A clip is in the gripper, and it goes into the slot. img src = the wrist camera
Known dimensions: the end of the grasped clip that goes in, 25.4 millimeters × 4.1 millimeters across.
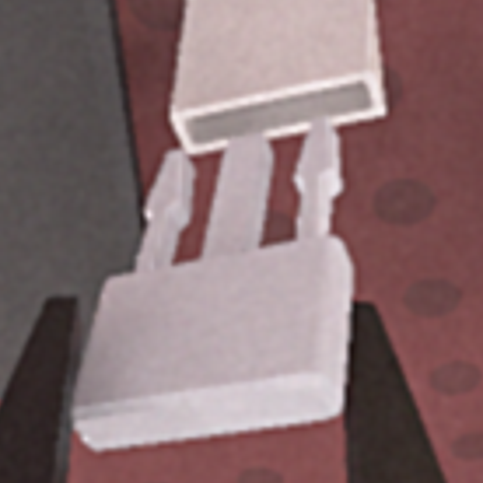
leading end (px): x=251, y=146
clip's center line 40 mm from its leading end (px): x=207, y=372
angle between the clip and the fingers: 8.0 deg
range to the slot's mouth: 15.6 cm
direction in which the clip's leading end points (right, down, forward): [0.15, -0.70, 0.70]
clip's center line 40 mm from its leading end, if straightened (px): x=238, y=383
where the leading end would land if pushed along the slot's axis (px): x=253, y=105
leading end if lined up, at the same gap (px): x=276, y=154

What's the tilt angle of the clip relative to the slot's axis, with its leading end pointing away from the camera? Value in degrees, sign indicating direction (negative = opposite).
2.0

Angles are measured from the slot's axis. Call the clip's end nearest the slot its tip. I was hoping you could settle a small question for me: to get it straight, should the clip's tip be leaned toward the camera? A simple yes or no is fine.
Yes

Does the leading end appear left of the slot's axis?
yes

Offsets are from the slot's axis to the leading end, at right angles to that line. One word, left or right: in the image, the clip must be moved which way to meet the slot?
right

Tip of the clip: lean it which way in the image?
Left

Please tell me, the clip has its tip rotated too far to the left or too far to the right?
Too far to the right.

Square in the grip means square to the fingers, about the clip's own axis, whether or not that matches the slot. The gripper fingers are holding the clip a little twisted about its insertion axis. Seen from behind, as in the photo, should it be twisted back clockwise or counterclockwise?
Clockwise

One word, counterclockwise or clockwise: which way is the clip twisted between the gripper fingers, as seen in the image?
counterclockwise

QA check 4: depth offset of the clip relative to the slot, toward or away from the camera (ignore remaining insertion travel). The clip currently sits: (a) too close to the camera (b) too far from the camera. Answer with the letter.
a

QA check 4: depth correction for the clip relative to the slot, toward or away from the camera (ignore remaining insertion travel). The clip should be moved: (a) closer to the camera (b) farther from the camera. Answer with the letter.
b

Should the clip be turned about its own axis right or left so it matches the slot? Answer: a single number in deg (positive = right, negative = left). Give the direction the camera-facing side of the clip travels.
4.0
